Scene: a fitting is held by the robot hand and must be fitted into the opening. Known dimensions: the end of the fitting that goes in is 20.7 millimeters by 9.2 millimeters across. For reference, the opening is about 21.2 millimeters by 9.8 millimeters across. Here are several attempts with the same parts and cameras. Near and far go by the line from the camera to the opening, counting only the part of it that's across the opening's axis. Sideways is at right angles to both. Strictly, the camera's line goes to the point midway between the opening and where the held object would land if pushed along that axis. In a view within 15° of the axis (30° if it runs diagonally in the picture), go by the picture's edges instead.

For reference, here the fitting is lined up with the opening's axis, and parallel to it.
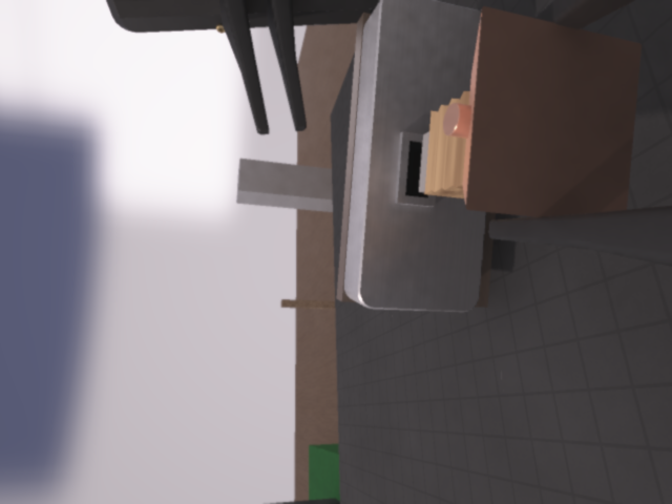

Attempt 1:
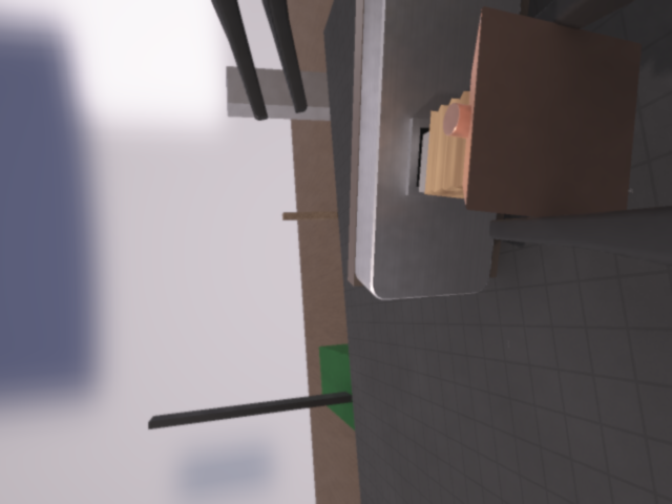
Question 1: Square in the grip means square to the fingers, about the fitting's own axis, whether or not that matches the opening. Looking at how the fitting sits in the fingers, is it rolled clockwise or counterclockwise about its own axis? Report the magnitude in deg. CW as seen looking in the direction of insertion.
0°
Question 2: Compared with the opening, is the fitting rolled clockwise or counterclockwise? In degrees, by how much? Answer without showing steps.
Clockwise, 6°
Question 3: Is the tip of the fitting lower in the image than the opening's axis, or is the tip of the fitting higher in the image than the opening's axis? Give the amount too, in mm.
Lower, 3 mm
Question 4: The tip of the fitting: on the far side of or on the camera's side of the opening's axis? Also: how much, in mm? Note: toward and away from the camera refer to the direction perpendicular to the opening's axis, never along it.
0 mm
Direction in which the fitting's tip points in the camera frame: [-0.25, -0.04, 0.97]
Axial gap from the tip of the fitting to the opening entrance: 2 mm

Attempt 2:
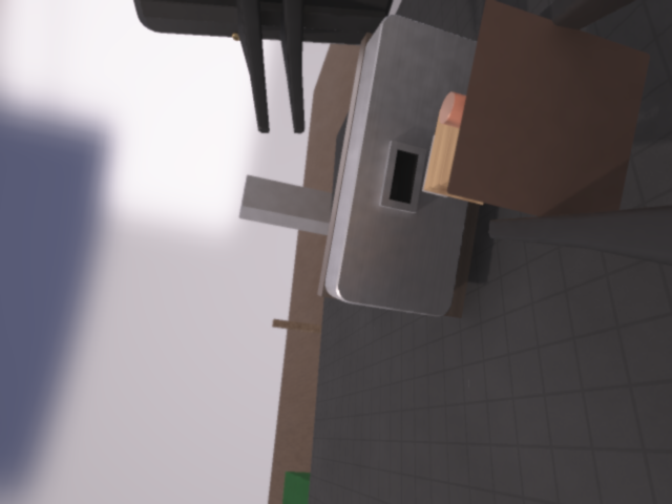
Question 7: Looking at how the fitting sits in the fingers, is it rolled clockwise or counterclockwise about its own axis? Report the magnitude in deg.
Clockwise, 8°
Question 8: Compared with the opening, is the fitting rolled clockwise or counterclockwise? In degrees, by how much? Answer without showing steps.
Clockwise, 1°
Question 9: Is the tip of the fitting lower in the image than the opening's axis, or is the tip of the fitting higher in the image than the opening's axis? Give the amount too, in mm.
Lower, 1 mm
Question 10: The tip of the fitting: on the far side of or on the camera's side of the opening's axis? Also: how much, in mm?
Far side, 3 mm
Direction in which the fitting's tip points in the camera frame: [-0.18, -0.03, 0.98]
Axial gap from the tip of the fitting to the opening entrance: 23 mm

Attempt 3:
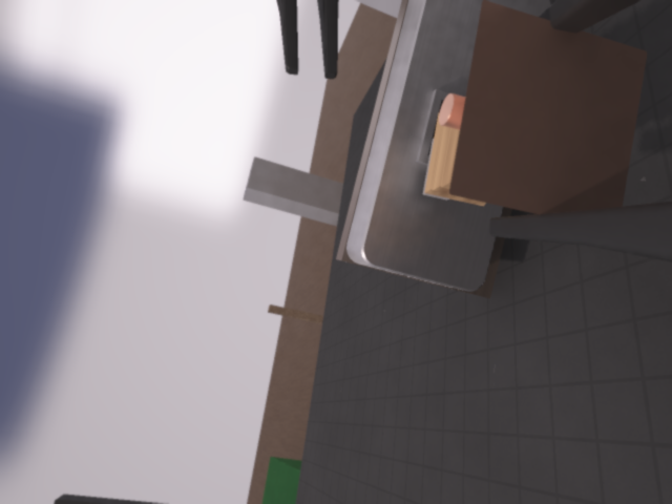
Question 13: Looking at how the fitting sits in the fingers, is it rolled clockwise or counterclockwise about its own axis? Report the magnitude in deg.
Clockwise, 6°
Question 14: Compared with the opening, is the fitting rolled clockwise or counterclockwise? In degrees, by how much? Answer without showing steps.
Counterclockwise, 4°
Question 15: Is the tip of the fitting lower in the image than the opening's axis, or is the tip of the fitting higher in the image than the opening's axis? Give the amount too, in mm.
Lower, 12 mm
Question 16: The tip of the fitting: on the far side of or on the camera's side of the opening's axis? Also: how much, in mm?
Camera's side, 9 mm
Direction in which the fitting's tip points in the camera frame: [-0.18, 0.00, 0.98]
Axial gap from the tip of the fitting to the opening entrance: 2 mm

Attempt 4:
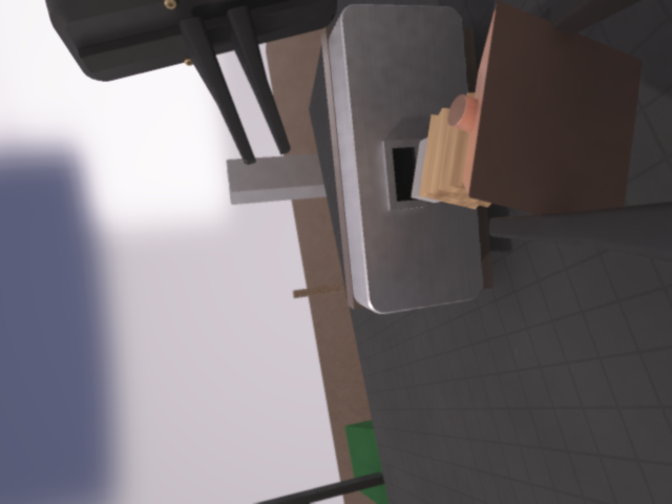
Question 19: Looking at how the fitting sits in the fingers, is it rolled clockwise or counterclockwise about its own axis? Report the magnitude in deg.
Clockwise, 6°
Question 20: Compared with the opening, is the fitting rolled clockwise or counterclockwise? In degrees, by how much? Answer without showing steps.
Clockwise, 16°
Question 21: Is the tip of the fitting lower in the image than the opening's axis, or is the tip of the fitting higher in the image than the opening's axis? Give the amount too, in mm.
Lower, 2 mm
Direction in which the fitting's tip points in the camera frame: [-0.30, 0.00, 0.95]
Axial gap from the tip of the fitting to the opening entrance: 17 mm

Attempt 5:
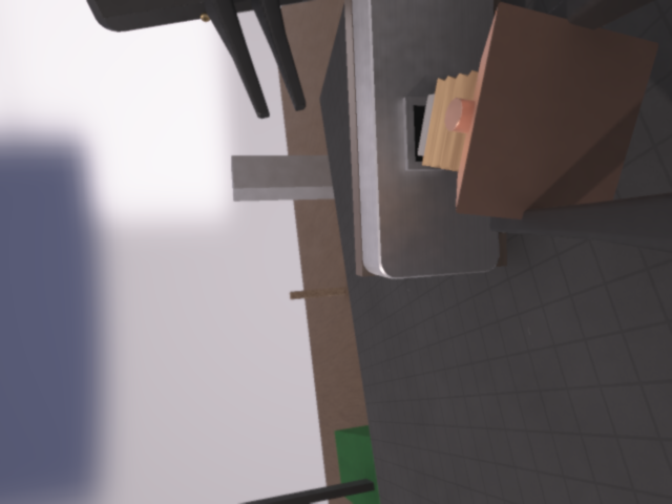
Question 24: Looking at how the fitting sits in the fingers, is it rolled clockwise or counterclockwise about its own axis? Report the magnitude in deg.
0°
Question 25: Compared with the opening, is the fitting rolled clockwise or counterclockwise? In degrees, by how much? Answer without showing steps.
Clockwise, 7°
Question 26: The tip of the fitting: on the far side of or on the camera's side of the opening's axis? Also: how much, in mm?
Camera's side, 2 mm
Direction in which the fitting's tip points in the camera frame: [-0.25, -0.27, 0.93]
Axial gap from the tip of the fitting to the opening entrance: 10 mm

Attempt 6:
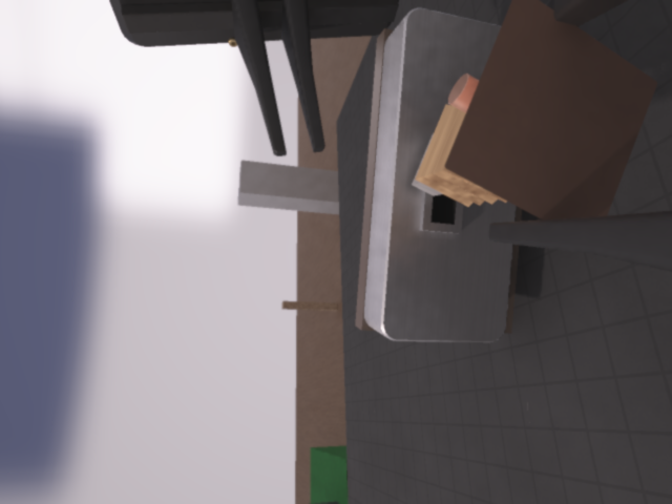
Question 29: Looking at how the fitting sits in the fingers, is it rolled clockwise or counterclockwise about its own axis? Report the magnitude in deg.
Clockwise, 19°
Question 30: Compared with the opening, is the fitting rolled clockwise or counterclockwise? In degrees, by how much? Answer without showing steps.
Clockwise, 19°
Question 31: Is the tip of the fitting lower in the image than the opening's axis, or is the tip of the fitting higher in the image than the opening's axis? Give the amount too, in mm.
Higher, 12 mm
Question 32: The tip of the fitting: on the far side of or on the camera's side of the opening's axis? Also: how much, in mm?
Camera's side, 3 mm
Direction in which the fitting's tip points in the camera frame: [-0.25, -0.04, 0.97]
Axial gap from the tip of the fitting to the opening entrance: 1 mm
